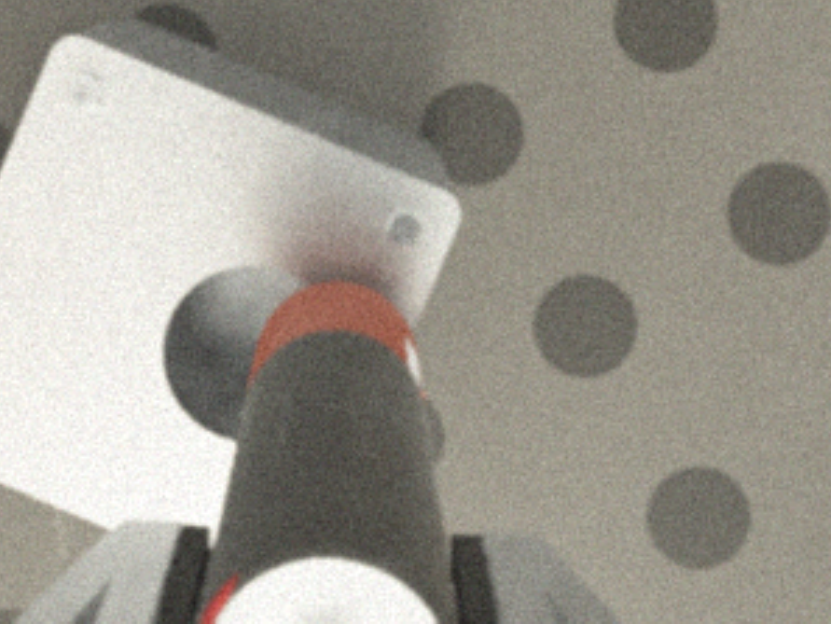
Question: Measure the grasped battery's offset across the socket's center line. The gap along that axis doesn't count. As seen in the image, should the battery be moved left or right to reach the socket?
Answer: Left
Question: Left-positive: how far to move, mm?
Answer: 10 mm
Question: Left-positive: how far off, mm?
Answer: -10 mm
